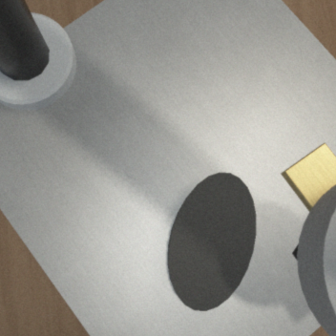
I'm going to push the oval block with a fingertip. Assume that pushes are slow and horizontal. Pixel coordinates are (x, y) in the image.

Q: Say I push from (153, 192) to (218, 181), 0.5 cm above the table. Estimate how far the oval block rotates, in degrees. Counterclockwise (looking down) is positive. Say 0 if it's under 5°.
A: -21
